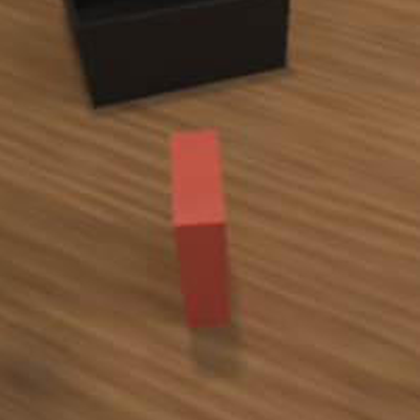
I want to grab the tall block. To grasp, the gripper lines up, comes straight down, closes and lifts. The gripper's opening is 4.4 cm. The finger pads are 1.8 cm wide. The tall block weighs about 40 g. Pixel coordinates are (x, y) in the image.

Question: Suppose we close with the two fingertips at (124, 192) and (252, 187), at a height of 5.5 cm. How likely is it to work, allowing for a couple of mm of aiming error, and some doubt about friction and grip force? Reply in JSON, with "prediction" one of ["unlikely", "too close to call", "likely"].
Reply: {"prediction": "likely"}
